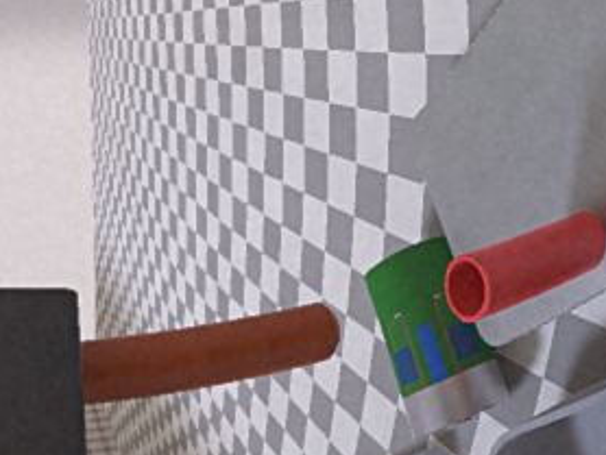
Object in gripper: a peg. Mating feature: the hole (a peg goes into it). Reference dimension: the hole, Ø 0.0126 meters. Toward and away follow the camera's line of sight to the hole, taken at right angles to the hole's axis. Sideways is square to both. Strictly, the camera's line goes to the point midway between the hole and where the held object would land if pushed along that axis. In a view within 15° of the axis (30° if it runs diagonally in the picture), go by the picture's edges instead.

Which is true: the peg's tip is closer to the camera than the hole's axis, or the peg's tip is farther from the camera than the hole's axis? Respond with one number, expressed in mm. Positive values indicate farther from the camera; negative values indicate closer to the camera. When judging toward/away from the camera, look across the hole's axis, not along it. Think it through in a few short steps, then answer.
Leading end at [330, 329], hole at [465, 288]
Gap along the axis ≈ 33.1 mm
Pushed straight in, it lands at [459, 290]
Its miss has a component of 7.1 px farther from the camera
Scale that way ≈ 2.92 px/mm
Offset = 7.1 / 2.92 = 2.4 mm
So: 2.4
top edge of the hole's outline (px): [459, 261]
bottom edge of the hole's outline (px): [472, 316]
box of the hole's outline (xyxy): [447, 260, 485, 317]
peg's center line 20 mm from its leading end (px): [234, 350]
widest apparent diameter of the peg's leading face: 40 px
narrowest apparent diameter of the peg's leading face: 19 px
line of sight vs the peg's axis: 63°
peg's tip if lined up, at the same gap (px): [336, 328]
